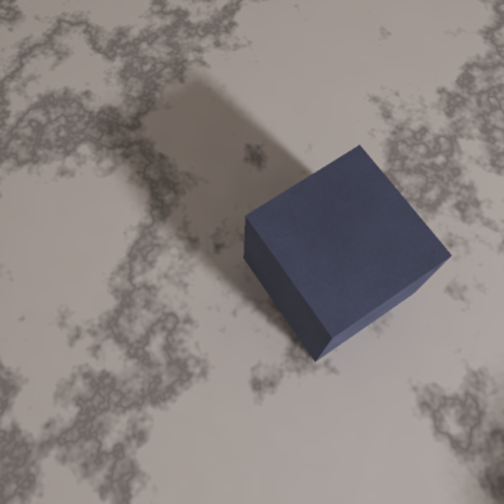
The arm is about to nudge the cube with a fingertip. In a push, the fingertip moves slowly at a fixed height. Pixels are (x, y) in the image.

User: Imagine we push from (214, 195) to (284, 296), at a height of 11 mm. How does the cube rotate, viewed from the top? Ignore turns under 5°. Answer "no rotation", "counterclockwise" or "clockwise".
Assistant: counterclockwise

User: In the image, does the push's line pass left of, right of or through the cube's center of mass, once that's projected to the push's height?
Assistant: Left of it

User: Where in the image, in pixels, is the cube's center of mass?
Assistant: (336, 257)
